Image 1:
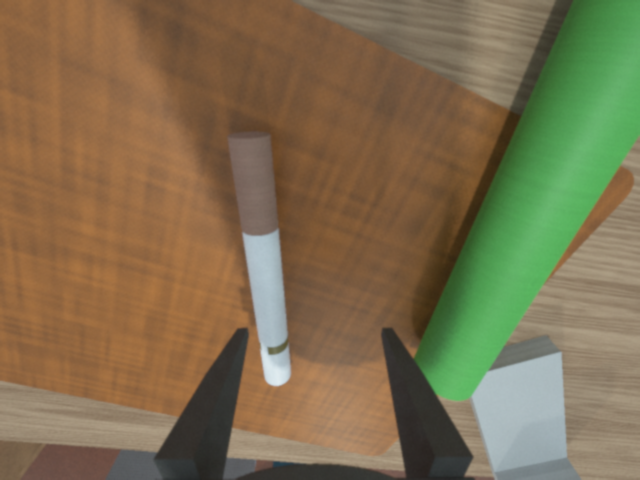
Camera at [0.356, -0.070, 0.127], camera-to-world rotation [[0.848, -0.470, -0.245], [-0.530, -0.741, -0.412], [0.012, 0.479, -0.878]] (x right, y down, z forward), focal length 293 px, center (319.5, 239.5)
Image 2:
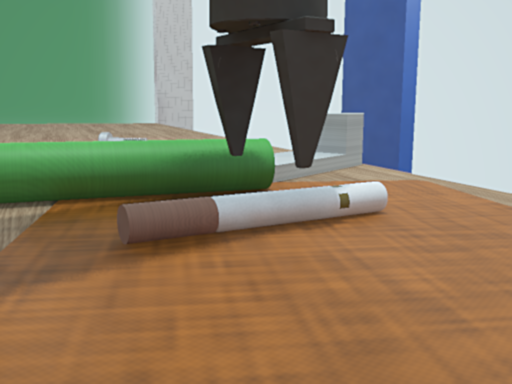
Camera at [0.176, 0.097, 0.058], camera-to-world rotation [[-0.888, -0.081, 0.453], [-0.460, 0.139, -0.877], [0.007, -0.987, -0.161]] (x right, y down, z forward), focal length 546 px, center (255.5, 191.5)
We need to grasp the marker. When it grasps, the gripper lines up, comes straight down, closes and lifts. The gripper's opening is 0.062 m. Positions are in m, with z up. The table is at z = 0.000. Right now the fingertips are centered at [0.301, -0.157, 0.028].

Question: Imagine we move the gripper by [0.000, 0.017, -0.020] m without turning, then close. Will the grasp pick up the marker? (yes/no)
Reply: yes

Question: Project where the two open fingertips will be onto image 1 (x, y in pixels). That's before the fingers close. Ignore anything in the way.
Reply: [234, 281] and [358, 282]

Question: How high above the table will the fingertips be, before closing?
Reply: 0.008 m
